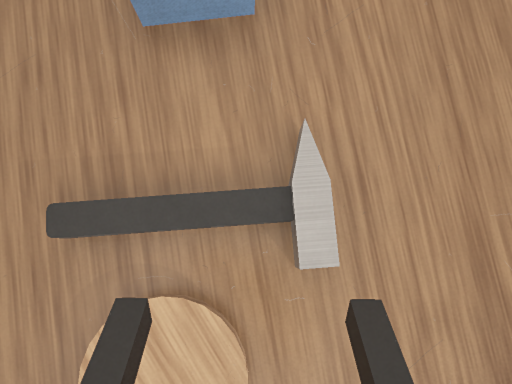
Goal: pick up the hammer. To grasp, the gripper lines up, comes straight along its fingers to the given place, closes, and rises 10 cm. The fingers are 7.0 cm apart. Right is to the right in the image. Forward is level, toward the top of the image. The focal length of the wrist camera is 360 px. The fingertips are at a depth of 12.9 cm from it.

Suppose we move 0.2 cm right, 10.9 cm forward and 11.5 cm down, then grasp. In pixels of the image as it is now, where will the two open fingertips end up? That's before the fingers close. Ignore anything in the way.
[204, 121] and [301, 122]

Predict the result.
A finger hits the hammer on the way in.

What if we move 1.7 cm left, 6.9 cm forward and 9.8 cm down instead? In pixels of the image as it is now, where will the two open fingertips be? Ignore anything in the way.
[169, 171] and [277, 172]

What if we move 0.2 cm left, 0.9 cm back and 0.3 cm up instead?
[143, 334] and [344, 335]

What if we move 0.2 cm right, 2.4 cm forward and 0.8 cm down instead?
[165, 237] and [344, 238]

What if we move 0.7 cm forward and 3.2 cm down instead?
[171, 278] and [326, 279]

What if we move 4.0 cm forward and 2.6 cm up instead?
[133, 182] and [363, 184]

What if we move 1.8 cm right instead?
[200, 305] and [395, 306]

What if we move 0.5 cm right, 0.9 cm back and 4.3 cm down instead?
[185, 310] and [333, 311]
